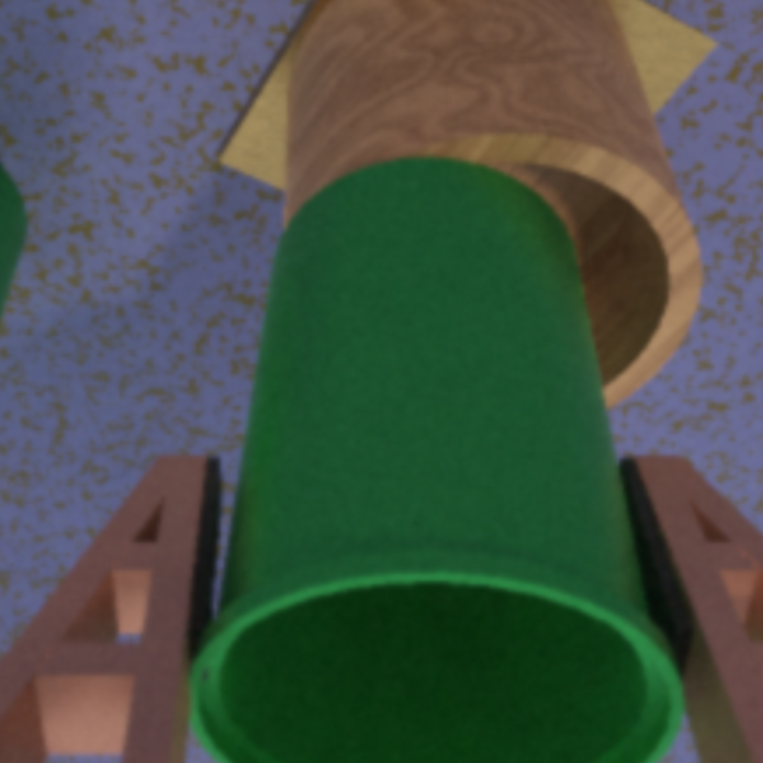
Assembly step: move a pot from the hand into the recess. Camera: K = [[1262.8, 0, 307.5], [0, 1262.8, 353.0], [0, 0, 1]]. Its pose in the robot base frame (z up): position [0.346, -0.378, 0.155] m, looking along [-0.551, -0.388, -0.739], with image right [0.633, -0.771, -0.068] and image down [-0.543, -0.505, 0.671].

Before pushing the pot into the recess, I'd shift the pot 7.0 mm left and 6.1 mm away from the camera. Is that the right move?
Not yet. That move goes the wrong way. Swing the pot's back end 3° right, pivoting on its tip. Shift the pot 7.0 mm right and 6.1 mm away from the camera. Then guide it straight in.
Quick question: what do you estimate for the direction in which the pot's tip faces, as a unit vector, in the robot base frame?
[0.02, 0.03, -1.00]
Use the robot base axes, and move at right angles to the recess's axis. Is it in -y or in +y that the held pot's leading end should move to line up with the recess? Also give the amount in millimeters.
-y, 9.2 mm
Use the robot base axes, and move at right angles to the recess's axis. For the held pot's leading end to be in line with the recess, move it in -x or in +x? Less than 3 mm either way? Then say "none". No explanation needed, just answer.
none
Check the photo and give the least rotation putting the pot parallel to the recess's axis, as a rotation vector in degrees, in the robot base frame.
[2, 2, 0]
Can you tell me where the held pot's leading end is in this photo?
x=423, y=281
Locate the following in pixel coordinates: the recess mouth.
x=489, y=307
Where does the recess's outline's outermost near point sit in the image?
x=475, y=164
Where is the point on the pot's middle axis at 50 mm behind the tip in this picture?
x=429, y=677
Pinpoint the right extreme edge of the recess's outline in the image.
x=669, y=283
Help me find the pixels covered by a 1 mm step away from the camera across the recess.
6.4
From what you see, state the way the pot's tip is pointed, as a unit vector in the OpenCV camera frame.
[0.05, -0.70, 0.71]
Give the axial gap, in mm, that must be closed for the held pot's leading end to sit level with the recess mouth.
1.1 mm
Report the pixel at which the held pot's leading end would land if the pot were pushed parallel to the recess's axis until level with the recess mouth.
x=422, y=275
